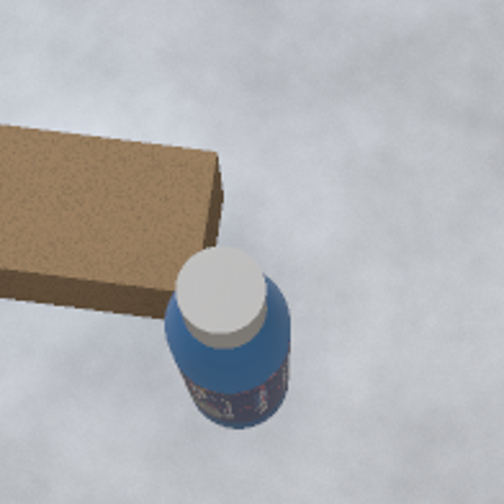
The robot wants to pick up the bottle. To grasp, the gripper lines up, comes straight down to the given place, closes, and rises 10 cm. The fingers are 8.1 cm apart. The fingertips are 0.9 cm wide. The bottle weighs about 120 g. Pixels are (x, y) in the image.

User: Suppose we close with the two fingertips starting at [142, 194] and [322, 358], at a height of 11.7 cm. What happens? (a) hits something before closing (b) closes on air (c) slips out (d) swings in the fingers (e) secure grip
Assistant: e
